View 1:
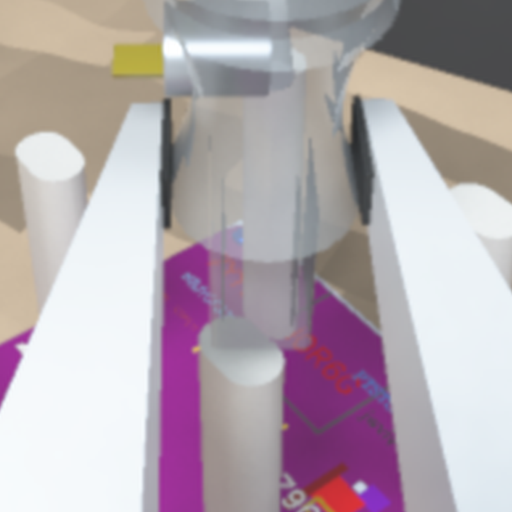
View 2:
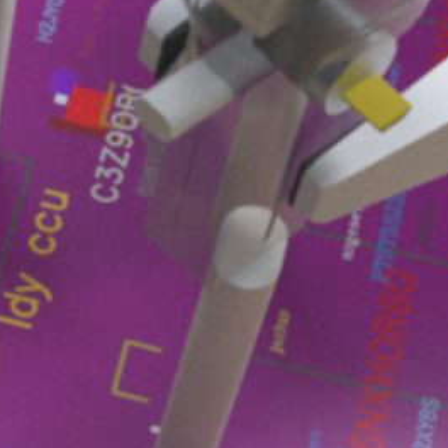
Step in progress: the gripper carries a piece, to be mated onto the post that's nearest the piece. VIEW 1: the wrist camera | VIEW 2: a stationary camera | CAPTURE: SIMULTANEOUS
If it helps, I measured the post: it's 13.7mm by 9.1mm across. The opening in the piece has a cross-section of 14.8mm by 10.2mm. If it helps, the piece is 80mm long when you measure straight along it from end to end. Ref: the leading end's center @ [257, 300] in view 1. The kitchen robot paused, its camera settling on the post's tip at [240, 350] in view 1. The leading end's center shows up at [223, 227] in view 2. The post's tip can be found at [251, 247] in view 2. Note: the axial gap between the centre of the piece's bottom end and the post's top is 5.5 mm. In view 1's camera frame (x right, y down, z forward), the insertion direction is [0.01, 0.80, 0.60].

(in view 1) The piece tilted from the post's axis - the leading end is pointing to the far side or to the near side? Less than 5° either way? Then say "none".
none

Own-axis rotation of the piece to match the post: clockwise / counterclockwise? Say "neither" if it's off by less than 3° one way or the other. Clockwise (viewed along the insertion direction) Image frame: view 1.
Counterclockwise

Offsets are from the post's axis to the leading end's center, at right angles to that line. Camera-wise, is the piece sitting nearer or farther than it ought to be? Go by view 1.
farther

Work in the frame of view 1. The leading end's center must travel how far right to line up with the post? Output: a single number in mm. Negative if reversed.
-2.4

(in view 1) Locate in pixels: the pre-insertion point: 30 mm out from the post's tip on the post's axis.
[240, 186]

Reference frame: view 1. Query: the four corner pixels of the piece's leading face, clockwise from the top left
[209, 254], [301, 253], [310, 350], [210, 350]

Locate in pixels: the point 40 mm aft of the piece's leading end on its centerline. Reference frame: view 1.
[267, 70]

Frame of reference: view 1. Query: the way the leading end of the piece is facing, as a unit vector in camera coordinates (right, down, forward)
[-0.01, 0.79, 0.62]

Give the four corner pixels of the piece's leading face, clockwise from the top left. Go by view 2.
[139, 228], [237, 163], [306, 226], [208, 294]

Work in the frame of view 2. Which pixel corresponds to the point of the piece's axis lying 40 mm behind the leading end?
[282, 30]

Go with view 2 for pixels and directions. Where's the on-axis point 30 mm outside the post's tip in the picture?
[294, 114]

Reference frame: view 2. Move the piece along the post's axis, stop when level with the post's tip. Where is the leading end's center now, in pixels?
[216, 250]

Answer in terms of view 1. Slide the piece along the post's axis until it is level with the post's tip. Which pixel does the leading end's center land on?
[257, 327]

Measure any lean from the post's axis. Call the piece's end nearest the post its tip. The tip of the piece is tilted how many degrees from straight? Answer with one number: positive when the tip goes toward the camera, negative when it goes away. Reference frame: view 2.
+2°
